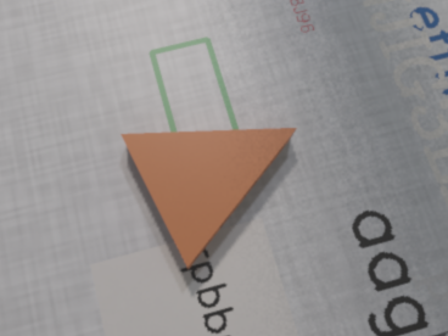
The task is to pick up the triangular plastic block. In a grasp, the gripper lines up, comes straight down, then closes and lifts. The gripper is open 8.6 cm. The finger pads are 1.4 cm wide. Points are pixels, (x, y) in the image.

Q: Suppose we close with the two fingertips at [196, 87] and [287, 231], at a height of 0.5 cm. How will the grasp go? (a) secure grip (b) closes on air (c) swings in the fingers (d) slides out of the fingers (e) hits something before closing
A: a
